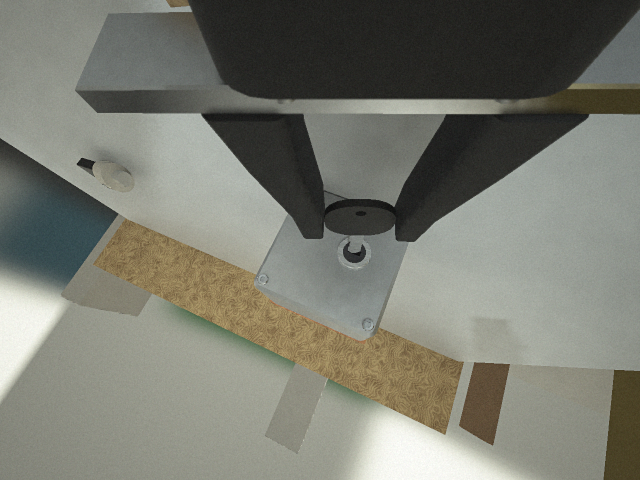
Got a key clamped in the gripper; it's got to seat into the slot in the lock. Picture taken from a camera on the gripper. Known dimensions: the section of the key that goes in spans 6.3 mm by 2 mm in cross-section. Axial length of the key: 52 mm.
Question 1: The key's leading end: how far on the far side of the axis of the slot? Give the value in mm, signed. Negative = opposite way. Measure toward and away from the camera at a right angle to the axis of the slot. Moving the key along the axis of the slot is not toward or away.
-1.8
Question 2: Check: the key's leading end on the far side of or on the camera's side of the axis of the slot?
camera's side
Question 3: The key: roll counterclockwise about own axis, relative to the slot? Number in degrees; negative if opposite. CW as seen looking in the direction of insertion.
21
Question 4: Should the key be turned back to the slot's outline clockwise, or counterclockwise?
clockwise
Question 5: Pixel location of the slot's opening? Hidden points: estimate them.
(354, 252)
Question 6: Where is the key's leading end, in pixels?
(353, 250)
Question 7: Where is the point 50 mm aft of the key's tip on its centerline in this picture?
(361, 205)
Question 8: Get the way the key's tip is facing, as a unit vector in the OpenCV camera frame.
[0.05, 0.35, 0.93]
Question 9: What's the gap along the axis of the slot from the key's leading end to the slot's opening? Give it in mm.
6.6 mm
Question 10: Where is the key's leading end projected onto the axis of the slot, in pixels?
(355, 247)
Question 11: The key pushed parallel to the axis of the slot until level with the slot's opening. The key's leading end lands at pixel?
(352, 254)
